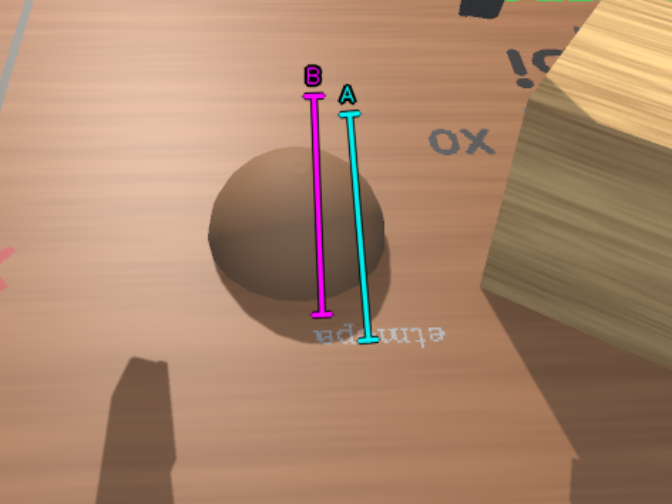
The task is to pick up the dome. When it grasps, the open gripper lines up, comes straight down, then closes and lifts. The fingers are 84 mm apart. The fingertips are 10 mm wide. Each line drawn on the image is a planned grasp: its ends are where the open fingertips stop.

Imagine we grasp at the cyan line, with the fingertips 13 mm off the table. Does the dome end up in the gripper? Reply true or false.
false
